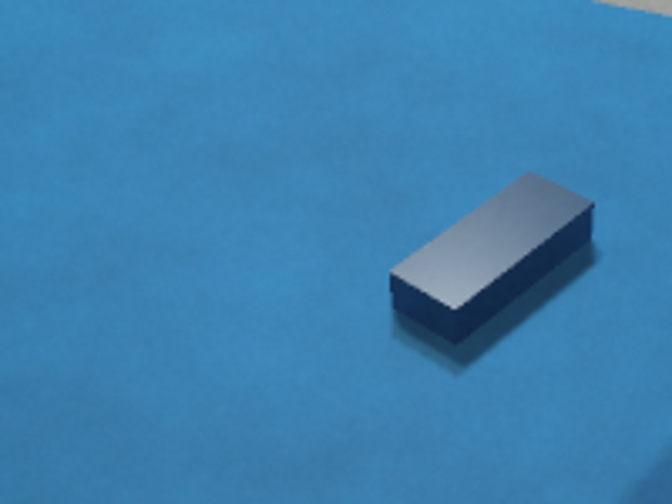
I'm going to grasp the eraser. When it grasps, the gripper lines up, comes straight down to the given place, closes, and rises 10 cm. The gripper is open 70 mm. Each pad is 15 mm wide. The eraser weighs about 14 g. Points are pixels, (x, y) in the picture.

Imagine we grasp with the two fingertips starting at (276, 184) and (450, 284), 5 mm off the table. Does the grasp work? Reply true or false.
false
